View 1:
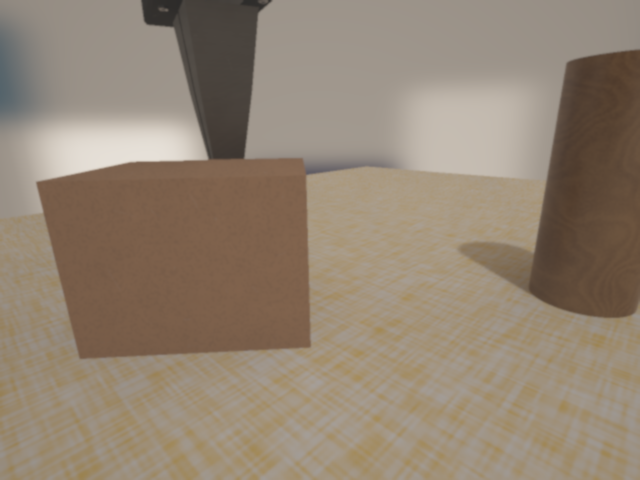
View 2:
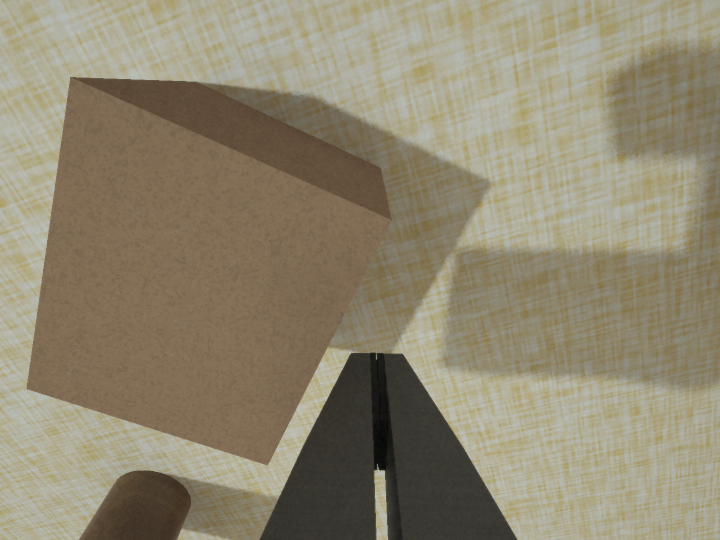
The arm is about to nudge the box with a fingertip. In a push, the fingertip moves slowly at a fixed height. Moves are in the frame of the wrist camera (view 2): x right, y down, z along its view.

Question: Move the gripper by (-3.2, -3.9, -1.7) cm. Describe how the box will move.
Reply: It slides, and turns counterclockwise by about 30° (seen from above).

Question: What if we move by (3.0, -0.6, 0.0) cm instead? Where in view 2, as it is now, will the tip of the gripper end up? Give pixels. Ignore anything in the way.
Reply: (475, 355)

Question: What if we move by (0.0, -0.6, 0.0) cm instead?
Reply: (375, 354)
